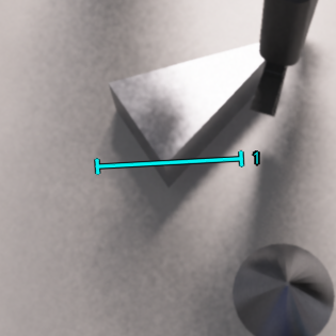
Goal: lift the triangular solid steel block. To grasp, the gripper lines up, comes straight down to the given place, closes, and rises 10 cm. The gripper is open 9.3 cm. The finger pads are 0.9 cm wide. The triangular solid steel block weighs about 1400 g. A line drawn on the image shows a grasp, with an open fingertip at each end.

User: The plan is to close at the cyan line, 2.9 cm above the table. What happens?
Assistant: It slips out of the fingers as they lift.
